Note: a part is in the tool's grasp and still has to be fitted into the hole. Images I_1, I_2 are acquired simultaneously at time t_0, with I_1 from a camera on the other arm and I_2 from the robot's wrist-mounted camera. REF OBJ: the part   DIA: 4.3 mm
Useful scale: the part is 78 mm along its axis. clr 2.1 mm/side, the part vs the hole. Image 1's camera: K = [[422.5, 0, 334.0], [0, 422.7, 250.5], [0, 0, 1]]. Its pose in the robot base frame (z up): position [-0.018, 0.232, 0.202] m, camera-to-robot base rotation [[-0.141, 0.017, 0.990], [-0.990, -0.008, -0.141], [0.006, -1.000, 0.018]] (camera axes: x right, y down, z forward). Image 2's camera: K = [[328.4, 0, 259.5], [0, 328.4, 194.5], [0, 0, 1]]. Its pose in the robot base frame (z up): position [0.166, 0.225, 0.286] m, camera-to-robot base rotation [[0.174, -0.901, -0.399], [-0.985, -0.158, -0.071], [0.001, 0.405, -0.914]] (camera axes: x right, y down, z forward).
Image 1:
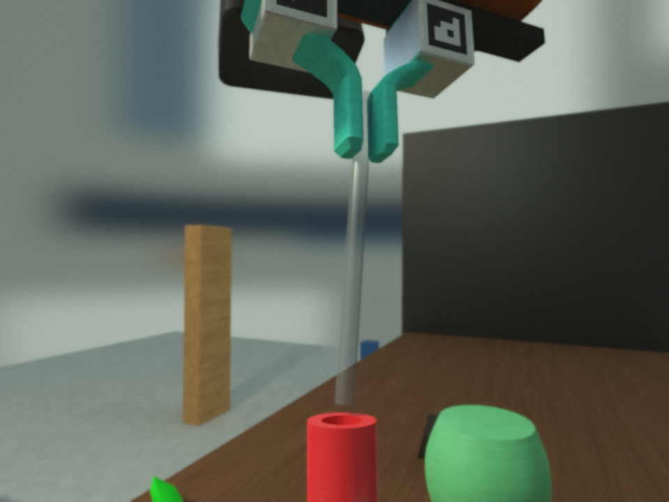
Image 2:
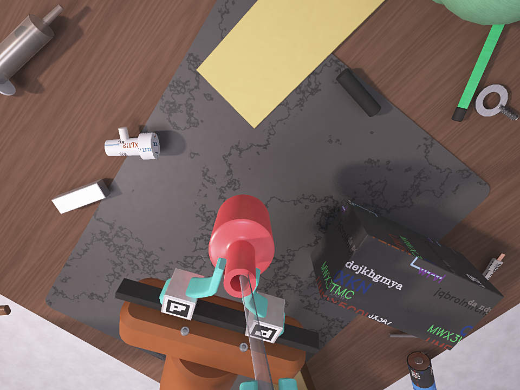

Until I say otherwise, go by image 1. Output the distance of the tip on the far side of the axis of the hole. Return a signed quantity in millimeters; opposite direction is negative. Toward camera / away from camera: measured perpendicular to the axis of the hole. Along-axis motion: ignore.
4.5
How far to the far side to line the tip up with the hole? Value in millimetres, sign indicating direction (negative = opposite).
-4.5
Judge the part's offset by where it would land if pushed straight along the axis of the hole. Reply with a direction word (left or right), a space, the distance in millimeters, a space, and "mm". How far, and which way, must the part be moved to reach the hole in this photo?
left 0.7 mm
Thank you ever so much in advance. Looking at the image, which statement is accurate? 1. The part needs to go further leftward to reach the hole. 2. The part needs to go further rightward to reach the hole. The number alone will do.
1
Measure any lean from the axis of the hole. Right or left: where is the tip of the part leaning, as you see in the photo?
left
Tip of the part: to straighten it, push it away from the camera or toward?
Away
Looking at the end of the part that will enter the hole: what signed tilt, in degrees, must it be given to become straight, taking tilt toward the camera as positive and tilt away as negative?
-4.2°
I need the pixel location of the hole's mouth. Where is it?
(341, 419)
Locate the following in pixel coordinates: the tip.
(344, 404)
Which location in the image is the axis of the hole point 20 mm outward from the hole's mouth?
(340, 323)
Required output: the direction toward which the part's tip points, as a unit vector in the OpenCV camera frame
[-0.07, 0.97, -0.23]
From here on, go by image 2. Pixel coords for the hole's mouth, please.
(239, 283)
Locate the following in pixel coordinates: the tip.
(244, 277)
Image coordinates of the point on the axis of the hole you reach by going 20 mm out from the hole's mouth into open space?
(238, 310)
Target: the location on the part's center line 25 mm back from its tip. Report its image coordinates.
(250, 310)
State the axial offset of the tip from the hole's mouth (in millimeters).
2.3
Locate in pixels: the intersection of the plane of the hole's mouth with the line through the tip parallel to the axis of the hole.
(244, 275)
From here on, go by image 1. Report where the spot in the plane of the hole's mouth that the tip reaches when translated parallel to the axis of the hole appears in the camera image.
(344, 415)
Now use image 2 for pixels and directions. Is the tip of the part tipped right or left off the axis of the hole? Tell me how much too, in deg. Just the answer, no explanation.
5.8° left
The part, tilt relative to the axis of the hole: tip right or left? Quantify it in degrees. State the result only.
5.8° left
